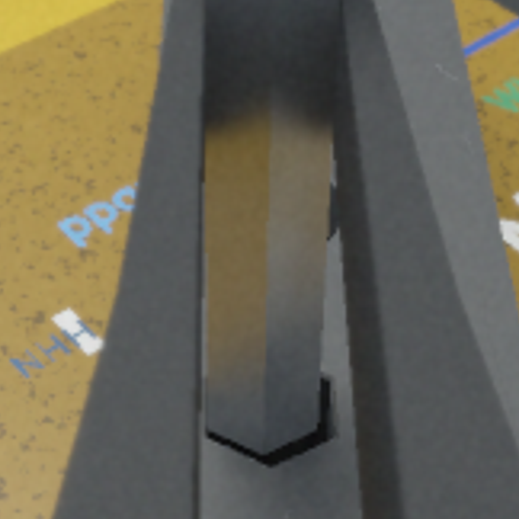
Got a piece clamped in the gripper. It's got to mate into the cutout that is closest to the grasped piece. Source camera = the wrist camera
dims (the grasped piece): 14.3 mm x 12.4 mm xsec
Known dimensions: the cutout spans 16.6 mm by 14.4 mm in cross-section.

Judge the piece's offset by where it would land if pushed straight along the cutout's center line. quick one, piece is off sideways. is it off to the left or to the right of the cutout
to the left
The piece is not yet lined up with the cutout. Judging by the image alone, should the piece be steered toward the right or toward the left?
Toward the right
